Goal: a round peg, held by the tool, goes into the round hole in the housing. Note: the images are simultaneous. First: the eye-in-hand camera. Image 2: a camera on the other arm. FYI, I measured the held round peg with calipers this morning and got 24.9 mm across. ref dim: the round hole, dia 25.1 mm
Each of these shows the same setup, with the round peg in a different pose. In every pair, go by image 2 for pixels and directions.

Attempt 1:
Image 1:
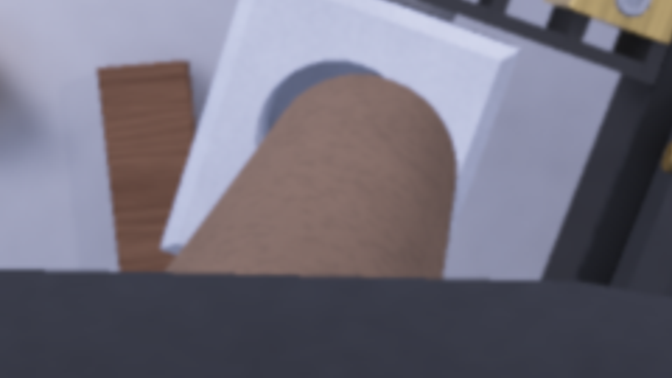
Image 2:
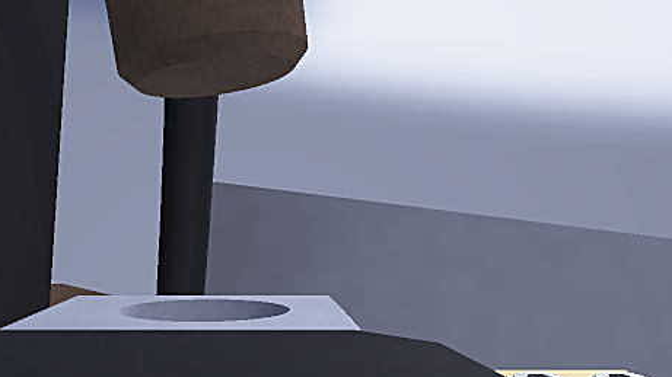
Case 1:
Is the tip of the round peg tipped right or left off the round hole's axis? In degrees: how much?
Right, 8°

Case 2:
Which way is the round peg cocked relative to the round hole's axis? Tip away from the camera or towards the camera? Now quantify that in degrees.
Towards, 2°
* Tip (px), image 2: (215, 78)

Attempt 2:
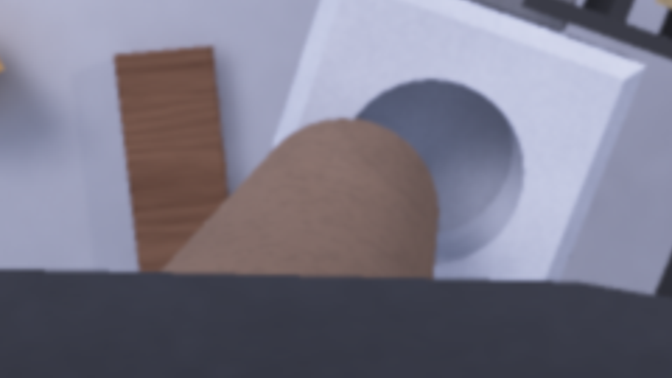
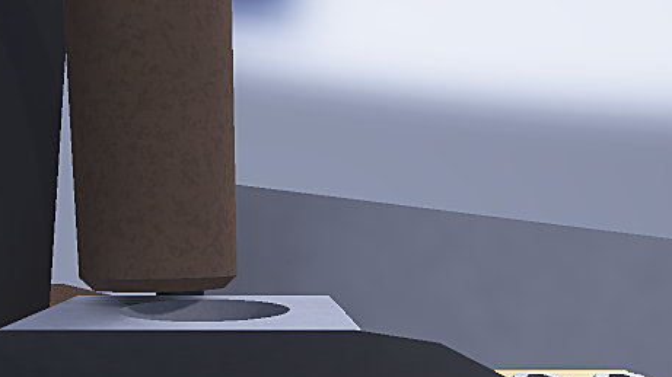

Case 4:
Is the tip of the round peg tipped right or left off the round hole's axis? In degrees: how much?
0°

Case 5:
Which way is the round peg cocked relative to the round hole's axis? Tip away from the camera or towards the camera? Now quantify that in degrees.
Towards, 3°
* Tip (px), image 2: (159, 288)

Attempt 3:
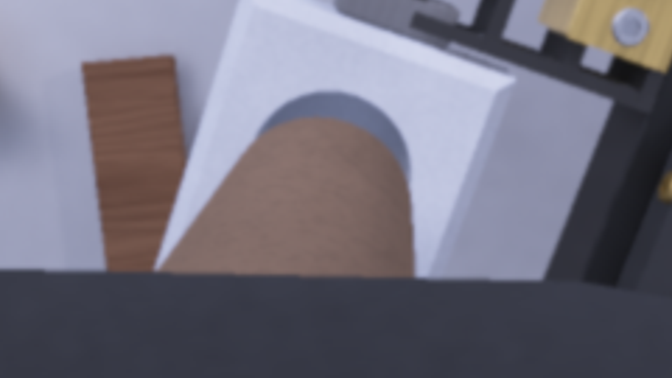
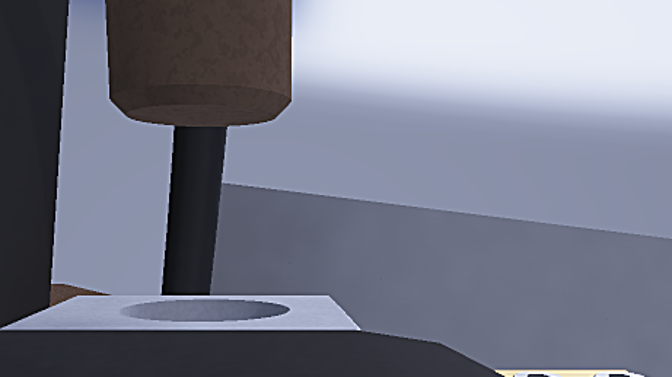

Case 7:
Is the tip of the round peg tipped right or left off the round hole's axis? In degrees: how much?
0°

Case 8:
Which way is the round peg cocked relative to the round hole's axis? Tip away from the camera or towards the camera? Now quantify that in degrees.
0°
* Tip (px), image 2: (201, 116)

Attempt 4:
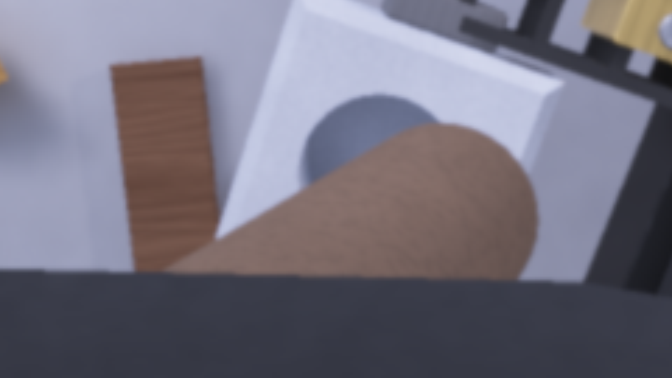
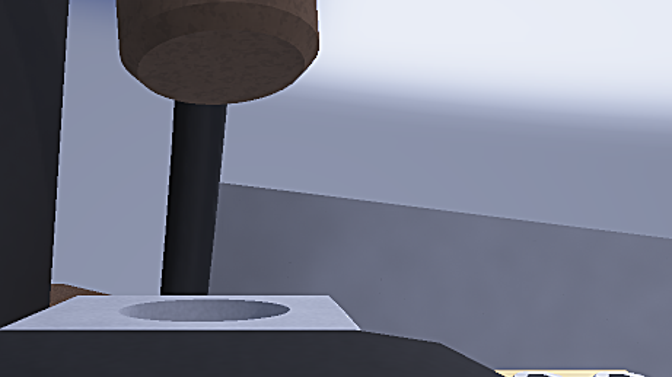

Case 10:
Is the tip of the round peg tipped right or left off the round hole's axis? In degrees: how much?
Right, 3°

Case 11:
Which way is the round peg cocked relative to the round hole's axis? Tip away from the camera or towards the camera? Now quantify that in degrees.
Towards, 13°
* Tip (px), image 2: (221, 71)
